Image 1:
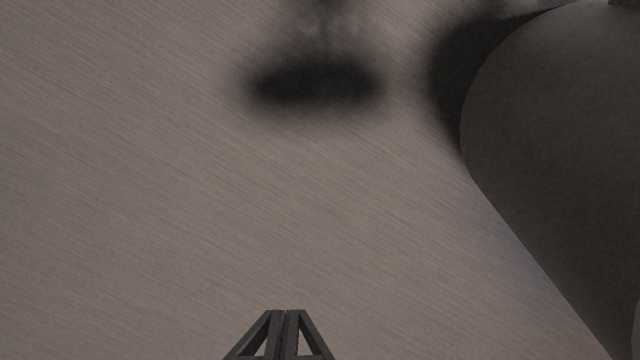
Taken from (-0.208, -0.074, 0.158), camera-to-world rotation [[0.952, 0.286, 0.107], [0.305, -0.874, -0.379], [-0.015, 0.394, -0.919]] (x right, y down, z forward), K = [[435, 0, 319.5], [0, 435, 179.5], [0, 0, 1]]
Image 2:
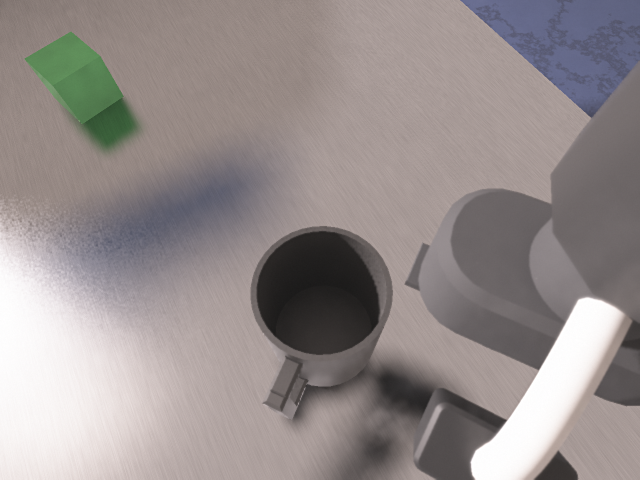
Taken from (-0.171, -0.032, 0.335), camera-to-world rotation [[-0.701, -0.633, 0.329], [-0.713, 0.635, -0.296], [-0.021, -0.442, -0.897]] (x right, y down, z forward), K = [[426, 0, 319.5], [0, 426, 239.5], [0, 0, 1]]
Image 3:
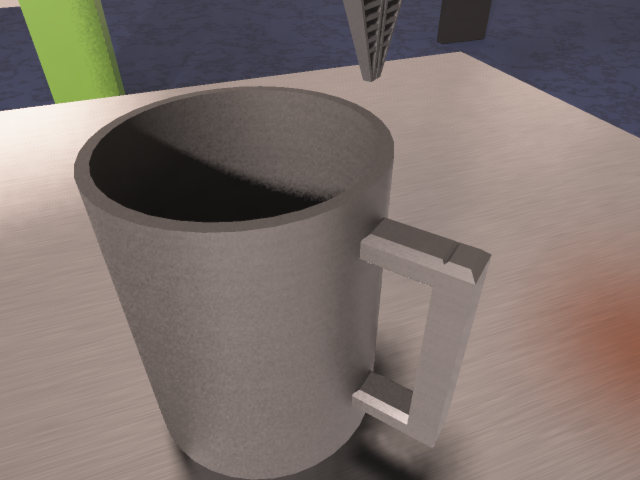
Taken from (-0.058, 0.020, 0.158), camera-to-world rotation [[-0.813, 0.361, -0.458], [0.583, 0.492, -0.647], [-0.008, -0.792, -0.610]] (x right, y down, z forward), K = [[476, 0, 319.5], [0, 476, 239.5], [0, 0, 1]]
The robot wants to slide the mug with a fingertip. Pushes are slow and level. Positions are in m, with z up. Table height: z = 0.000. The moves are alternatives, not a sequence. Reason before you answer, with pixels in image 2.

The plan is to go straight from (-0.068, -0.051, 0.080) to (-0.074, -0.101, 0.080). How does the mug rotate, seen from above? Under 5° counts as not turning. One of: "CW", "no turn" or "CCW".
Center of mass: (319, 324)
Path: (235, 296) to (300, 251)
Looking along the push, its line passes 0.038 m left of the center of mass.
Pushing on the left turns it clockwise.
Answer: CW

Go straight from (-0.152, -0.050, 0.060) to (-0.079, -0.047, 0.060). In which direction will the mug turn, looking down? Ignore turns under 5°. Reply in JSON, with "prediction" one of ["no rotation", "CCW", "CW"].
Center of mass: (319, 324)
Path: (328, 401) to (247, 321)
Looking along the push, its line passes 0.034 m left of the center of mass.
Pushing on the left turns it clockwise.
Answer: {"prediction": "CW"}
